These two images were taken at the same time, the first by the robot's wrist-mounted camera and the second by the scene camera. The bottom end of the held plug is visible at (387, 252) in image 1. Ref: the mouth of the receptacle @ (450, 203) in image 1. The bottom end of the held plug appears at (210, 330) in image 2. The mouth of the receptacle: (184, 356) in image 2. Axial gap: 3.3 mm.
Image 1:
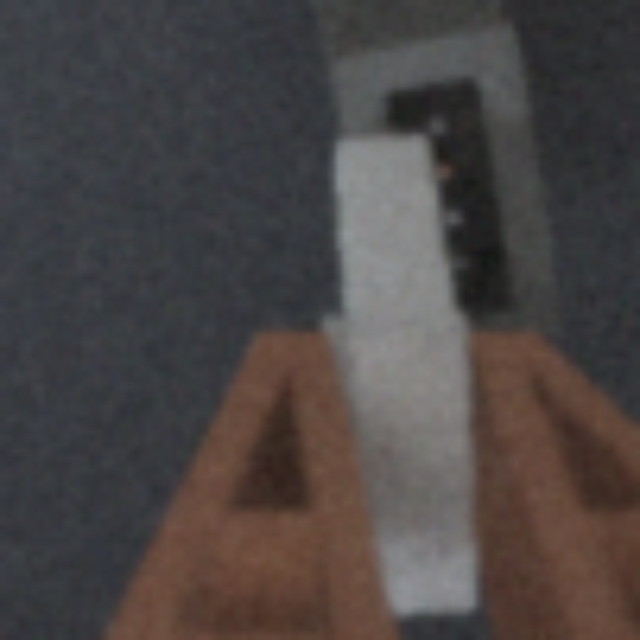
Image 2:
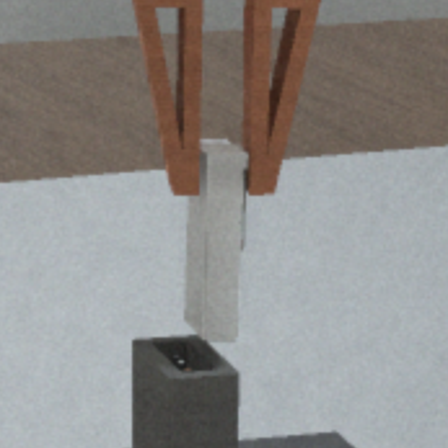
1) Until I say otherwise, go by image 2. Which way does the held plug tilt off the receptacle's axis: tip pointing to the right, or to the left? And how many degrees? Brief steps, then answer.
Tip at (210, 330)
20 mm back along its center line: (214, 197)
If it were straight, that would be at (212, 200)
The difference has a component of 2.5 px to the right
At about 6.78 px/mm, that's 2.5 / 6.78 = 0.4 mm
Its back end leans asin(0.4 / 20) = 1° that way, so its tip points to the left
=> 1° left
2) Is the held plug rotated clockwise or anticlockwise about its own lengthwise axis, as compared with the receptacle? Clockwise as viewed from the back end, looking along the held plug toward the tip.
clockwise
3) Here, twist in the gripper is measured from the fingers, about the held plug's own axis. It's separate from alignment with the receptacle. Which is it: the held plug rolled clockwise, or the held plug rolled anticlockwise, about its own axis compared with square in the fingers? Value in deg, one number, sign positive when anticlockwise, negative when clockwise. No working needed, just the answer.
5
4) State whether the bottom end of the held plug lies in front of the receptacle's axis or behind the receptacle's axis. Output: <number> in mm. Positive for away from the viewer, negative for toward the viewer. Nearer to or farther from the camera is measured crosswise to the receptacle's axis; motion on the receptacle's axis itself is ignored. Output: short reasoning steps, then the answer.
Image 2: tip at (210, 330), receptacle at (184, 356)
Image 1: tip at (387, 252), receptacle at (450, 203)
Let g be the gap along the axis, d the offset away from image 2's camera, and s the offset to the right in image 2
s ≈ 3.8 mm
In image 2 it looks 3.9 mm out along the axis: 0.96 g + 0.3 d = 3.9
In image 1 it looks 1.7 mm out along the axis: 0.34 g + 0.86 d - 0.39 s = 1.7
Solving: g = 3.3 mm, d = 2.4 mm
=> 2.4
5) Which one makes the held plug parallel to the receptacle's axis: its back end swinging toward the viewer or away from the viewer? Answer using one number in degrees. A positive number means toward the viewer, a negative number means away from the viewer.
5
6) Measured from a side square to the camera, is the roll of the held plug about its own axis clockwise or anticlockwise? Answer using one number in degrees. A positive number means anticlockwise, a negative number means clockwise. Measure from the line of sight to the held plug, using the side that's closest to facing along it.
11
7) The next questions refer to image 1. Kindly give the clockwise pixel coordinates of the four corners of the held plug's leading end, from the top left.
(334, 138), (428, 132), (437, 363), (346, 369)
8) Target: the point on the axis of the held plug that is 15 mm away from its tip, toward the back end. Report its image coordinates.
(400, 366)
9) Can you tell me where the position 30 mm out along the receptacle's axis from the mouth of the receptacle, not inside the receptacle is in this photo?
(508, 392)
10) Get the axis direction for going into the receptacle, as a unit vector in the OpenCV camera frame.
[0.00, -0.36, 0.93]
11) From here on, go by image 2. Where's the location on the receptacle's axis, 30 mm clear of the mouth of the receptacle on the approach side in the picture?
(186, 158)
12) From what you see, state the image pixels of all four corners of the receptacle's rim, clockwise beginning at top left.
(151, 343), (187, 340), (218, 369), (181, 372)
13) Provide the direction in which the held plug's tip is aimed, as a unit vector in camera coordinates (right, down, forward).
[-0.05, 0.94, 0.34]
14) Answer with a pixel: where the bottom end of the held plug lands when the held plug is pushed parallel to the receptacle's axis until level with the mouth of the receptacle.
(210, 352)
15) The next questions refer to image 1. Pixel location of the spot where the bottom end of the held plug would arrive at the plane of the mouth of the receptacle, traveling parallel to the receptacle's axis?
(382, 233)
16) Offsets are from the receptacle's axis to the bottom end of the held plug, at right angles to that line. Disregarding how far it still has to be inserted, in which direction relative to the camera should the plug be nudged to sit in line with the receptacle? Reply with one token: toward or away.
toward
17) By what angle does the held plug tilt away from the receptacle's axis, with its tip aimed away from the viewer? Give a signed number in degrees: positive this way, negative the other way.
-4
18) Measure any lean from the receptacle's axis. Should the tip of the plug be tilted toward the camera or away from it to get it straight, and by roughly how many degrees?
Away from the camera, 4°
